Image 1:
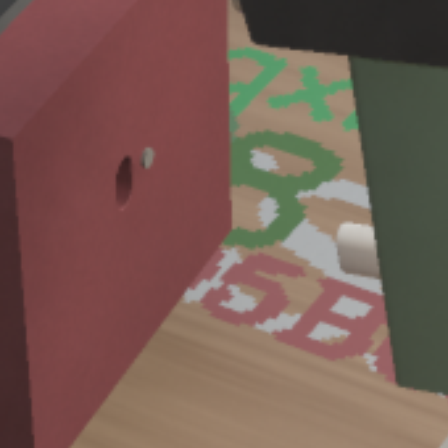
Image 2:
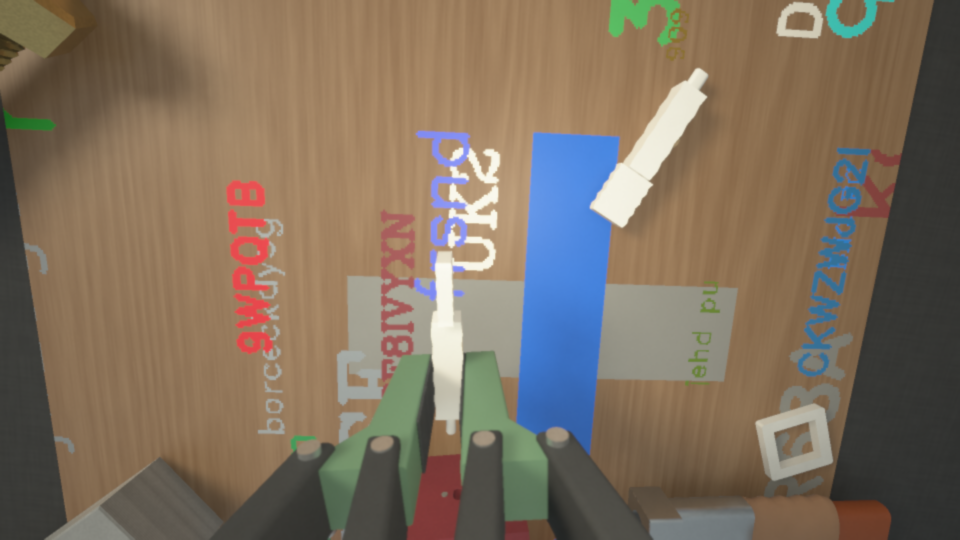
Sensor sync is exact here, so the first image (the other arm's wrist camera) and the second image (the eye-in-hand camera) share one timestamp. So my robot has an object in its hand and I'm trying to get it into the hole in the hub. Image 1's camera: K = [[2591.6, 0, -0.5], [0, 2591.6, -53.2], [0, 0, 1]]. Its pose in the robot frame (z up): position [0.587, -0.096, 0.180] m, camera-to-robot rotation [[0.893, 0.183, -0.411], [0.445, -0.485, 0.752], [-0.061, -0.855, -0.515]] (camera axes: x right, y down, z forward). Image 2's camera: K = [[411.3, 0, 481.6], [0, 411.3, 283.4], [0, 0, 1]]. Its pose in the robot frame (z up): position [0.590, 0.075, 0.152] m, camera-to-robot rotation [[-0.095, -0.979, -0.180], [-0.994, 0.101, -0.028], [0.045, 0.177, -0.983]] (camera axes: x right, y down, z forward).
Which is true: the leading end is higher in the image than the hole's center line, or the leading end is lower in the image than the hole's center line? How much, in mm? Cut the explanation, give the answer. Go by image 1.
0 mm
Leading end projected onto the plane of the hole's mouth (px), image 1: [129, 189]
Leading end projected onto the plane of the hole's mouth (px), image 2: [455, 491]
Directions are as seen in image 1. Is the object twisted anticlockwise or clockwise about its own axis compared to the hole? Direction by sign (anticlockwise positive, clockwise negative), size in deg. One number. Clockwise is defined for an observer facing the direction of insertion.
0
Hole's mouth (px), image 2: [458, 493]
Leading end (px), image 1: [344, 247]
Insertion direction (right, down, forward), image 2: [0.06, 0.98, 0.18]
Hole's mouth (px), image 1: [124, 183]
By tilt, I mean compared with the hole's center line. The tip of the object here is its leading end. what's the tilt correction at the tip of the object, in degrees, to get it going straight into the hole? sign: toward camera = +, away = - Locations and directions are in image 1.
+7°
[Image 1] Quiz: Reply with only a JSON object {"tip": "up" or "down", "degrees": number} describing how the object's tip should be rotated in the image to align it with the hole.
{"tip": "up", "degrees": 5}
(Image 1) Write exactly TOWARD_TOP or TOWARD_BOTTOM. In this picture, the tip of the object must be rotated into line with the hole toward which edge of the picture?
TOWARD_TOP
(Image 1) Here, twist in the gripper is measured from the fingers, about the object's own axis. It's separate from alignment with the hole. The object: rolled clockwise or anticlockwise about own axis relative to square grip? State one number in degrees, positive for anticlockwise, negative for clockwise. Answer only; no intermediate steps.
2
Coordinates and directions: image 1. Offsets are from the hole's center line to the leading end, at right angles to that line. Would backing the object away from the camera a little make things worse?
Yes
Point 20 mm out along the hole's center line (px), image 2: [454, 438]
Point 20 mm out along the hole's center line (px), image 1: [317, 235]
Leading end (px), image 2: [451, 429]
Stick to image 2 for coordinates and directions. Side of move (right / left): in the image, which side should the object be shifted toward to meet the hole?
Right
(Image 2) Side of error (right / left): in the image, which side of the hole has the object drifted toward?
Left
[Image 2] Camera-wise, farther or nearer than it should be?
Farther
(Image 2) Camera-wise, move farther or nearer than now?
Nearer
